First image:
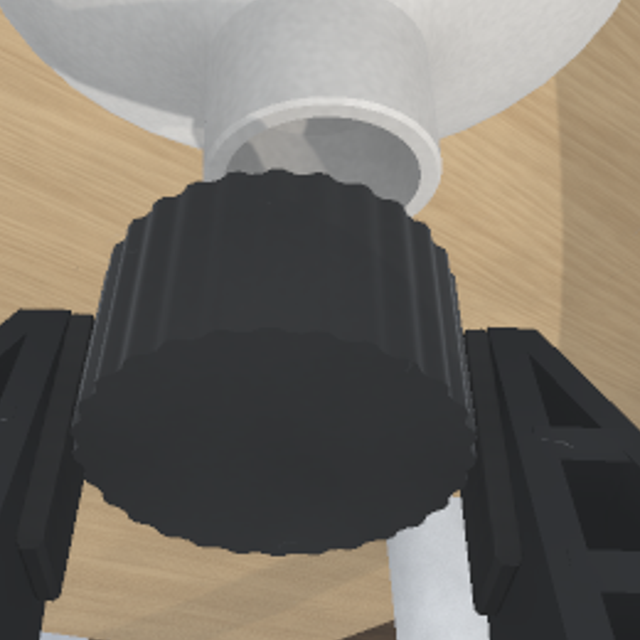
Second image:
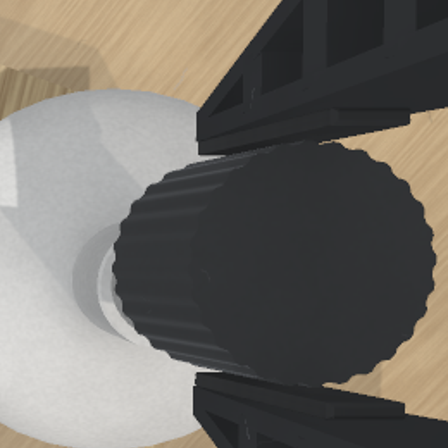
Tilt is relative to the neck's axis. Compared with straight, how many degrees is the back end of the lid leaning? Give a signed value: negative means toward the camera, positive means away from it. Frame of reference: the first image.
-12°

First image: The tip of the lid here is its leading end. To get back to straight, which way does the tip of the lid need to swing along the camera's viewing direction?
Toward the camera

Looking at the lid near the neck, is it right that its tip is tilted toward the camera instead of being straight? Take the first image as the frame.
No

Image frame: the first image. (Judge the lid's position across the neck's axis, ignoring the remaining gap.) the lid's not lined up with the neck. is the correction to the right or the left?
to the right

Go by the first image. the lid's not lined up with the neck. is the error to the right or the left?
to the left

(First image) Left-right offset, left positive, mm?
3.4 mm

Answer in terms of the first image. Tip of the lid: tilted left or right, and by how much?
Right by 2°
